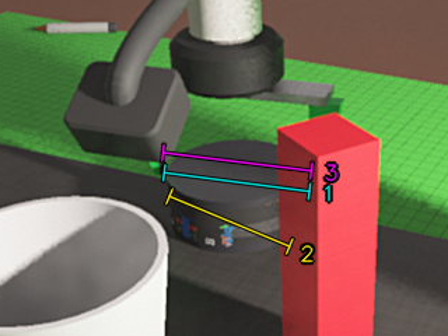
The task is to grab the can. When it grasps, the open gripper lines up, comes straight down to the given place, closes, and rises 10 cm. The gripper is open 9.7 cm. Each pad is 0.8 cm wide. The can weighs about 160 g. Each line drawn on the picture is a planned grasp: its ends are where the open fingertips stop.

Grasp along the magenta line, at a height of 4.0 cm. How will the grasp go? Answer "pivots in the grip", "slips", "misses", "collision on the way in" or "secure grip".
misses
